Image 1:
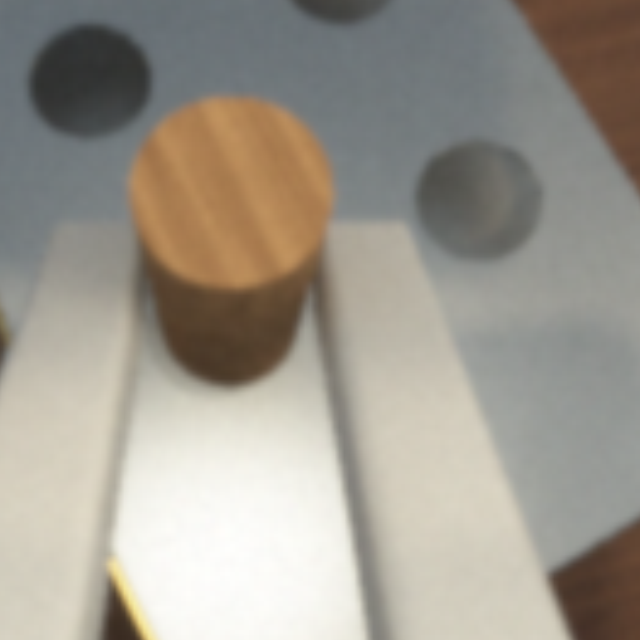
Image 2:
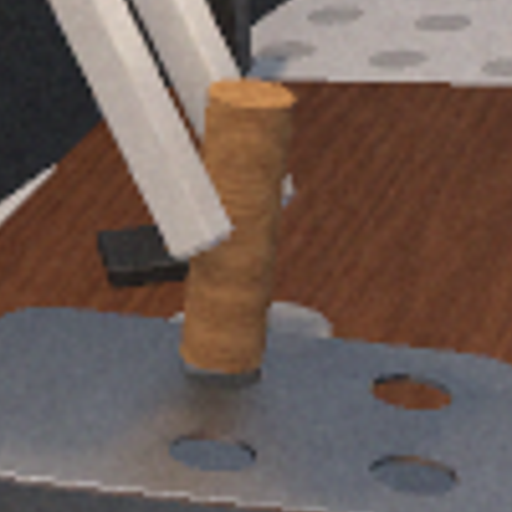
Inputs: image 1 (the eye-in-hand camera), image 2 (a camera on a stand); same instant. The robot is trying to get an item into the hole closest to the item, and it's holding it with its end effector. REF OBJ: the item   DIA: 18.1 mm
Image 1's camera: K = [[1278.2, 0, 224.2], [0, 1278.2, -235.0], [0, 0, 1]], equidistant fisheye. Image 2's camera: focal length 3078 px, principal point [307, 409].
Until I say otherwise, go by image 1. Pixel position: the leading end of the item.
[229, 321]

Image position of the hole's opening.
[214, 332]

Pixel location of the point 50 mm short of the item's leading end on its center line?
[230, 219]

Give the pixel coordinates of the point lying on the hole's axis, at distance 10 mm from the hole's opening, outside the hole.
[213, 317]

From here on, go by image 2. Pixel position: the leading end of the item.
[221, 355]

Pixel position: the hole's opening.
[221, 370]

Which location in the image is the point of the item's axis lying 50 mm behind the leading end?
[246, 136]

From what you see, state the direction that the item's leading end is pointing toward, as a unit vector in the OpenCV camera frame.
[-0.12, 0.90, 0.41]

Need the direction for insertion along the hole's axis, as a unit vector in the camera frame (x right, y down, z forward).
[-0.12, 0.90, 0.41]

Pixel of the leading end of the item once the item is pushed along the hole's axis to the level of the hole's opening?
[219, 374]

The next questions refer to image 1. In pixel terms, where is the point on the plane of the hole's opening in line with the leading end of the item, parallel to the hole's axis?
[229, 327]

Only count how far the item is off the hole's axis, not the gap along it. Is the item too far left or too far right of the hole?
right

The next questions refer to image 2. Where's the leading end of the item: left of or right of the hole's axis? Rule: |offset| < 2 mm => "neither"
neither
